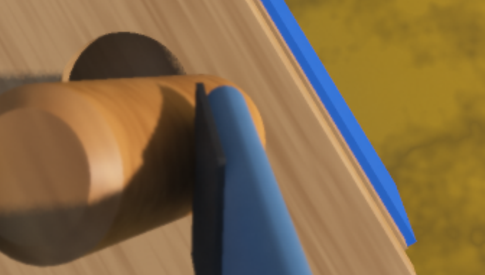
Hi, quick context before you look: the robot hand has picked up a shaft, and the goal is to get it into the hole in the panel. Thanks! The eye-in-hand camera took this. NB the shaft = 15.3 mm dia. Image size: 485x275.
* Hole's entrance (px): (124, 100)
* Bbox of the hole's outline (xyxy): [57, 32, 192, 169]
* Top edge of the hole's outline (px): (124, 31)
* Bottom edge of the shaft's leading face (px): (207, 185)
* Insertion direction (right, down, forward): [0.17, 0.02, 0.99]
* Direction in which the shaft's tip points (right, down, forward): [0.39, 0.09, 0.92]
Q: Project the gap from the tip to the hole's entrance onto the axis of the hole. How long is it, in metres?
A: Unclear from nearly end-on: probably 0.0070 to 0.0230 m. A look from the side would help.
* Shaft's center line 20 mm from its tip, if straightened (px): (190, 165)
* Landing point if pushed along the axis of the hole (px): (214, 127)
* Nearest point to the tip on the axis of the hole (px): (111, 109)
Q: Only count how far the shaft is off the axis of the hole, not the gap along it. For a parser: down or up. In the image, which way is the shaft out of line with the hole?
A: down
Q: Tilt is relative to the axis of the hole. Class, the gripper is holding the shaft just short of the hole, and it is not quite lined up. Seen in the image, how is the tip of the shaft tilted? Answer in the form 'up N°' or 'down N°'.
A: down 4°
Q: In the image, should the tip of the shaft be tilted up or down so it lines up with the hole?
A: up
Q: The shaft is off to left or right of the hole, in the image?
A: Right
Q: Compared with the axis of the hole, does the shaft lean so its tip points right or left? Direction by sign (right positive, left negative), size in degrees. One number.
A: +13
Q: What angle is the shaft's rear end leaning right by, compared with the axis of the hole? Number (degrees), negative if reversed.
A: -13
